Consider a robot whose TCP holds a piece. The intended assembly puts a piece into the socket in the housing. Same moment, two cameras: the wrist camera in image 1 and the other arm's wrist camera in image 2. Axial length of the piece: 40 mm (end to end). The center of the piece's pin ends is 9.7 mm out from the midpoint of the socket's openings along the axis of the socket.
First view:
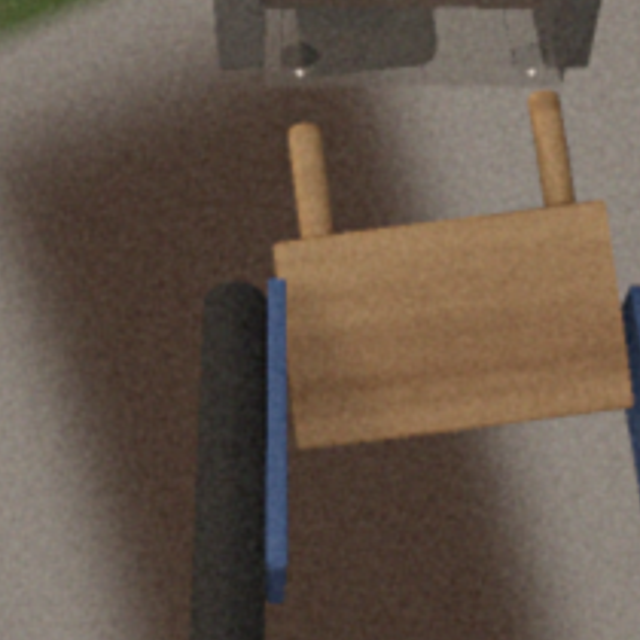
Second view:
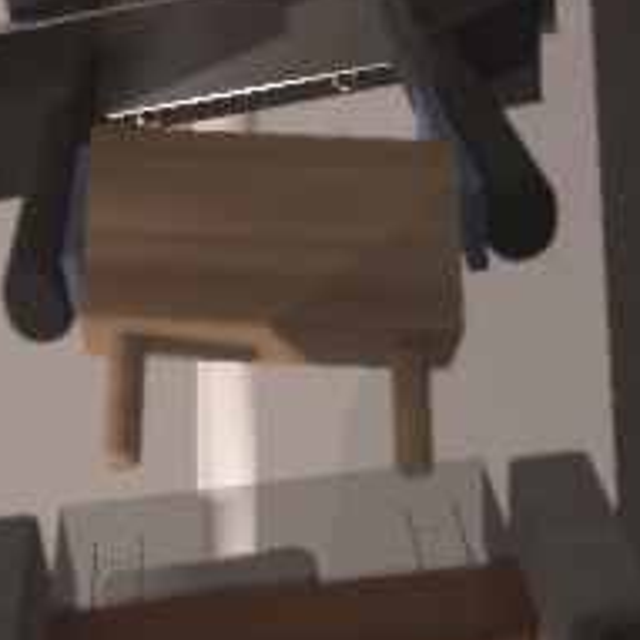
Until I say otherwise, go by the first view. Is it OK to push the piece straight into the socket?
No. Tilt the piece's rear end 33° closer to the camera, pivoting on its leading end. Turn it 10° clockwise, as seen from its rear end. Then guide it straight in.

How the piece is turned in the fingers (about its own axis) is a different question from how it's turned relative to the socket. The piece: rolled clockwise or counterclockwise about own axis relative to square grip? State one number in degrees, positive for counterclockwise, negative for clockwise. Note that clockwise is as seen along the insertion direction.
10
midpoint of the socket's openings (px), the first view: [416, 58]
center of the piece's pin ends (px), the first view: [423, 109]
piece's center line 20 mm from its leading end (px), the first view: [445, 266]
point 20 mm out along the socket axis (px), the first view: [429, 168]
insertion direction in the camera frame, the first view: [0.00, -0.80, 0.60]
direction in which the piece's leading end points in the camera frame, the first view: [-0.12, -0.99, 0.08]
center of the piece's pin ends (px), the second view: [267, 471]
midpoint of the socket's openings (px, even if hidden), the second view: [273, 524]
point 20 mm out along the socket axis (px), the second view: [261, 421]
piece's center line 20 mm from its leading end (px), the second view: [268, 304]
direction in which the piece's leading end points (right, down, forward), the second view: [-0.03, 0.93, -0.38]
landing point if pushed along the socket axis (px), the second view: [273, 524]
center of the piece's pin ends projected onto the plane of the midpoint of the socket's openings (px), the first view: [416, 58]
